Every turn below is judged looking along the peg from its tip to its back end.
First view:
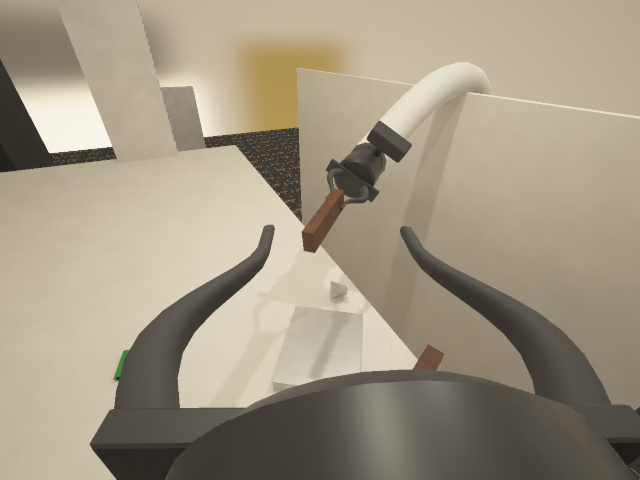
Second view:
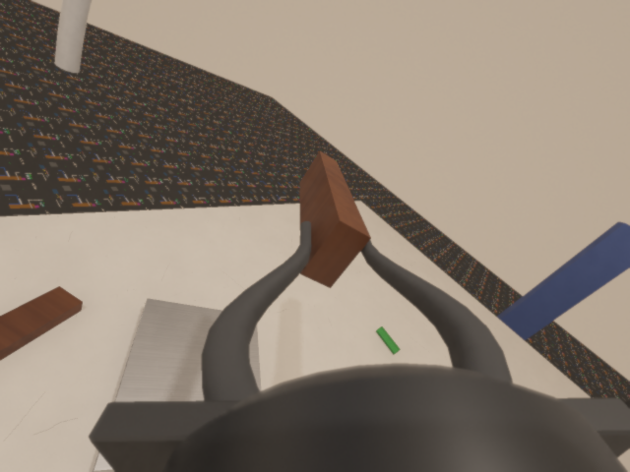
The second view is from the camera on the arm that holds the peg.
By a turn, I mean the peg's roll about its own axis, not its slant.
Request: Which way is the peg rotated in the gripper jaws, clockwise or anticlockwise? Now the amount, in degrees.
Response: anticlockwise, 31 deg
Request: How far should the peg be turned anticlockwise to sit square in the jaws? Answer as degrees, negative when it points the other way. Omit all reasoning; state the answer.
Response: -31
